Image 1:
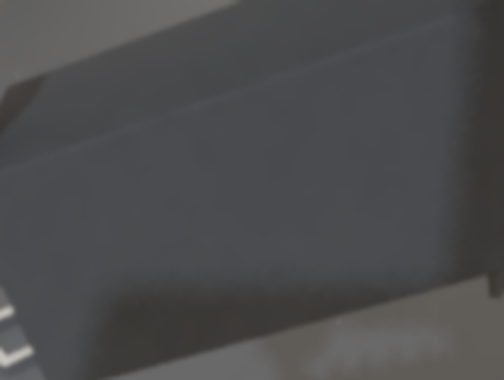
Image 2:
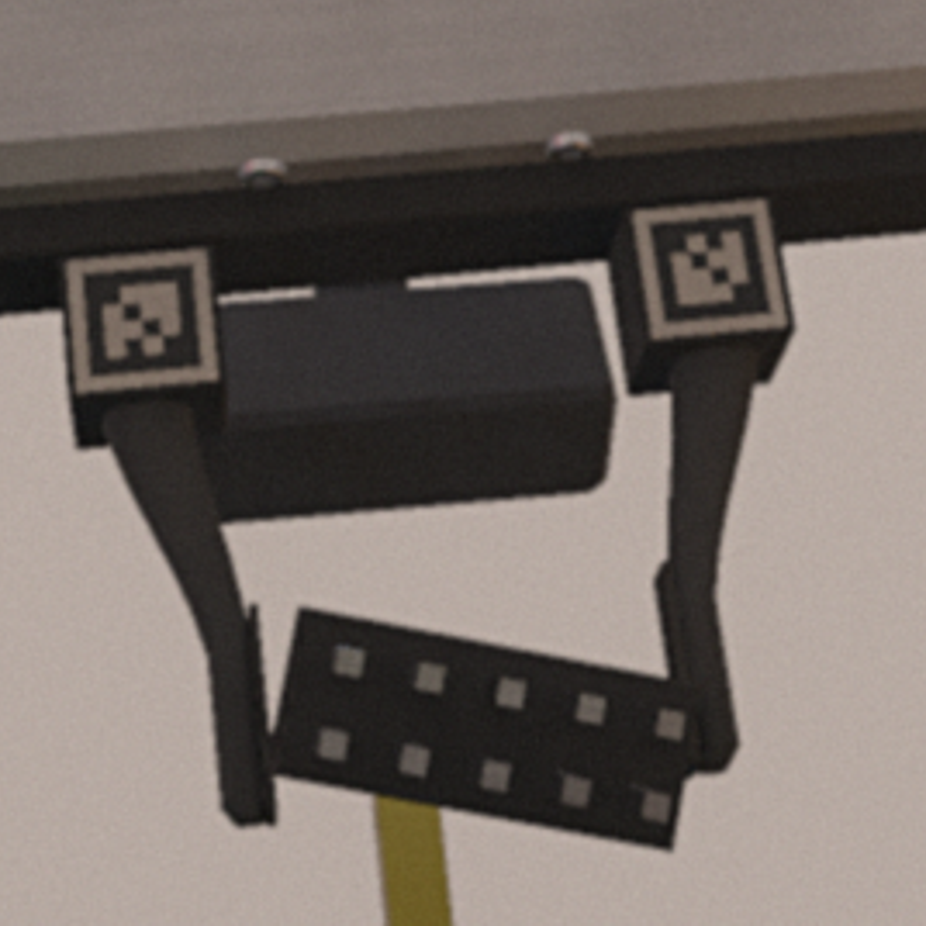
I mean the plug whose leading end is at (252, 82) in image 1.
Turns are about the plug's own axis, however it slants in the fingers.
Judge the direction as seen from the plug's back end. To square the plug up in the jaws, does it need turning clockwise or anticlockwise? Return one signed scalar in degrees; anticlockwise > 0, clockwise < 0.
-17
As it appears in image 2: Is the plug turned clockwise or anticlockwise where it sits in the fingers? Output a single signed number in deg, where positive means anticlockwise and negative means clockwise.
-17
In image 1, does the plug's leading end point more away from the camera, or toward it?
Away
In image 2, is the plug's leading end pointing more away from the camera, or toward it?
Toward
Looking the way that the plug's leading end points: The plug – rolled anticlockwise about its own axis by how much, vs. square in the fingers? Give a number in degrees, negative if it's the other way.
17
